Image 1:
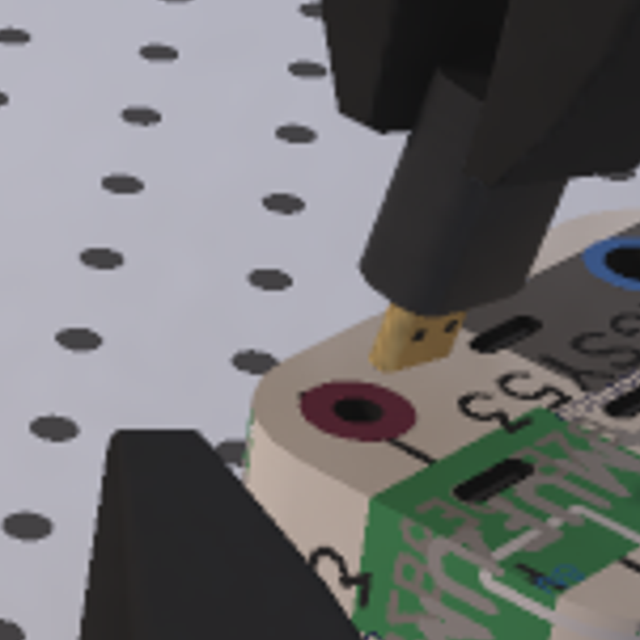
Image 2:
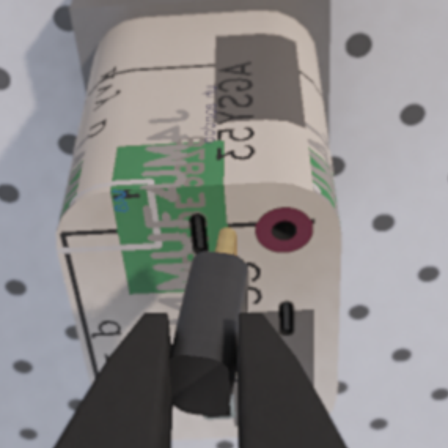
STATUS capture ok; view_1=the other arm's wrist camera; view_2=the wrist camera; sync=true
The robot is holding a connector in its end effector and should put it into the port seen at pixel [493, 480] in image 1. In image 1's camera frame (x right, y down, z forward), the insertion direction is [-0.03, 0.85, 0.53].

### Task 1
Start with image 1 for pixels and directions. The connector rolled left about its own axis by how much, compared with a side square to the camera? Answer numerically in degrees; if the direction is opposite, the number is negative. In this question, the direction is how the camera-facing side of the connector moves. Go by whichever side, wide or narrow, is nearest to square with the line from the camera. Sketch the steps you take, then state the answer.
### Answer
Across its tip, its midline runs from x=396, y=349 to x=420, y=366
Square to the camera, that would run from x=392, y=352 to x=424, y=364
So it's rolled about 32° left
Answer: 32

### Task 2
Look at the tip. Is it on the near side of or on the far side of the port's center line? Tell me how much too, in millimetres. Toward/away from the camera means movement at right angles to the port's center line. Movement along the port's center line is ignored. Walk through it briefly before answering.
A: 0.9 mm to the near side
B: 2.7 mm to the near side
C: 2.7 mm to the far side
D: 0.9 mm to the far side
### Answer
Image 1: tip at x=408, y=358, port at x=493, y=480
Image 2: tip at x=228, y=246, port at x=199, y=234
Let g be the gap along the axis, d the offset away from image 1's camera, and s the offset to the right in image 1
s ≈ -7.8 mm
In image 1 it looks 8.1 mm out along the axis: 0.85 g + 0.52 d + 0.01 s = 8.1
In image 2 it looks 4.3 mm across the axis (right is positive): 0.64 d - 0.77 s = 4.3
Solving: g = 11.3 mm, d = -2.7 mm
Answer: B

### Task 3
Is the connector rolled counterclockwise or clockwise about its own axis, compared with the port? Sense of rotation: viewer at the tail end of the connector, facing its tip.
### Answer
clockwise

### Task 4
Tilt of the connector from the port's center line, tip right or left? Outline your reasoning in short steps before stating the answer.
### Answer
Tip at x=408, y=358
10 mm back along its center line: x=453, y=247
If it were straight, that would be at x=425, y=242
The difference has a component of 27.6 px right
At about 13.8 px/mm, that's 27.6 / 13.8 = 2.0 mm
Its tail end leans asin(2.0 / 10) = 12° that way, so its tip points left
Answer: left
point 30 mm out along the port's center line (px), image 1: x=553, y=135
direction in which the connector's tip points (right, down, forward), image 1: [-0.22, 0.81, 0.55]
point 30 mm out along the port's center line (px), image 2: x=193, y=375
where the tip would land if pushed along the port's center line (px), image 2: x=228, y=200
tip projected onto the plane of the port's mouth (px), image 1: x=389, y=481

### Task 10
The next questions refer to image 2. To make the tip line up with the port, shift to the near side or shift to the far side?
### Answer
far side

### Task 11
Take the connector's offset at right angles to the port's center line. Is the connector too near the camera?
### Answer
Yes

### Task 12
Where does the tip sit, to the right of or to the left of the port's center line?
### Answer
right

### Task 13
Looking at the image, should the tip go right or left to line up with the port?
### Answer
left
